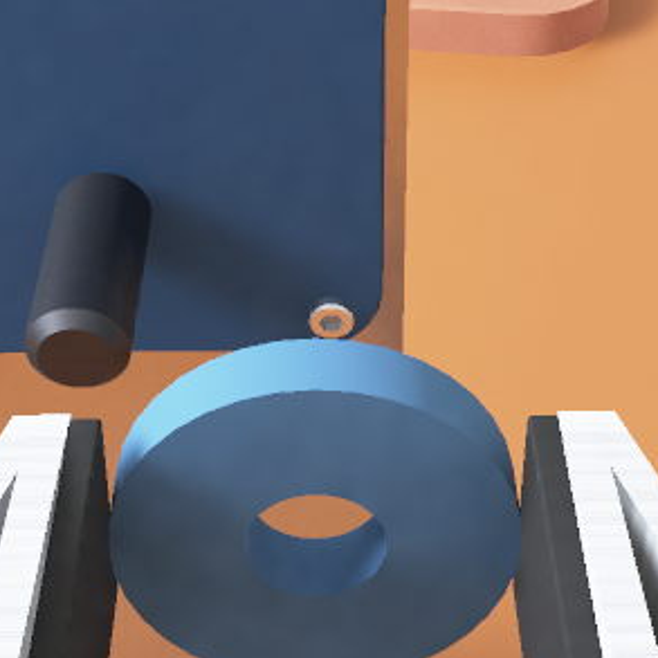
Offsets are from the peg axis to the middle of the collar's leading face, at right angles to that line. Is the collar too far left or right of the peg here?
right
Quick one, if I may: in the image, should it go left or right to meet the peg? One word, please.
left
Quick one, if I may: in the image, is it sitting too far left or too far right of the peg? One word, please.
right
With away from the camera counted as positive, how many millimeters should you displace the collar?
12.3 mm
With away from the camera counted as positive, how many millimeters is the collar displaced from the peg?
-12.3 mm
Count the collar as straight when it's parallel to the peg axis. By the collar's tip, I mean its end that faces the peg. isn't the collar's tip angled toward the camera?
no
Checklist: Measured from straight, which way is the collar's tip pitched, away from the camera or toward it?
The tip is pitched 2.3° away from the camera.
